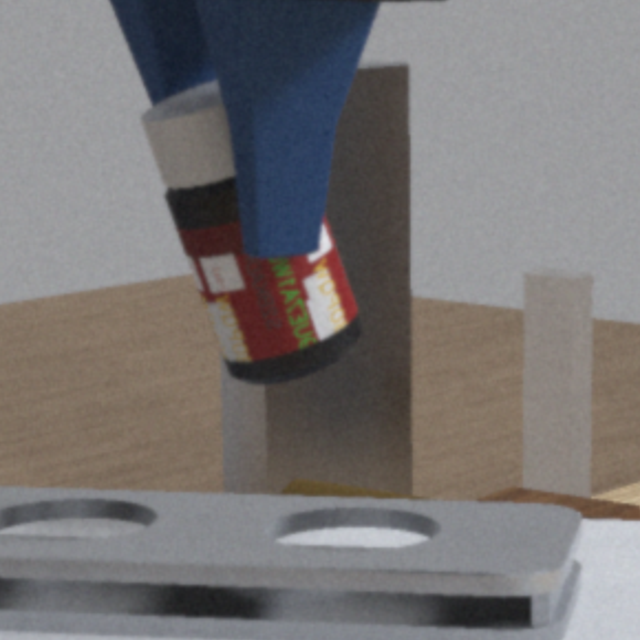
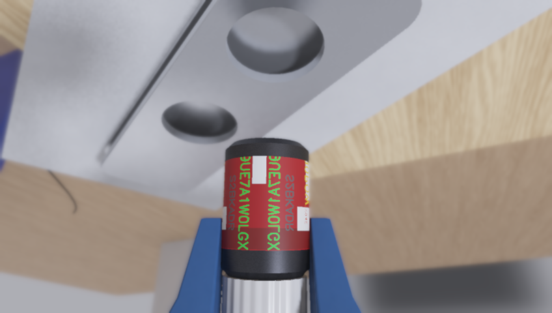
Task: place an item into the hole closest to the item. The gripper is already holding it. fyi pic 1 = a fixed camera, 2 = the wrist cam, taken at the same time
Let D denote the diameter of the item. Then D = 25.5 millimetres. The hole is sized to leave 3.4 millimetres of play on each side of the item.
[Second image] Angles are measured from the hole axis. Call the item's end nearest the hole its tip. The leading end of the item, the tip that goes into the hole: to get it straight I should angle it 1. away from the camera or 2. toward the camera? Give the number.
1
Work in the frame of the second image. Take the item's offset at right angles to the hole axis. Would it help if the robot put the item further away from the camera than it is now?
No
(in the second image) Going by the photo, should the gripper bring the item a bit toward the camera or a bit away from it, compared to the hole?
A bit toward the camera, 9 mm.
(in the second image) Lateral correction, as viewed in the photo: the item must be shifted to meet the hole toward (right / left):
Right
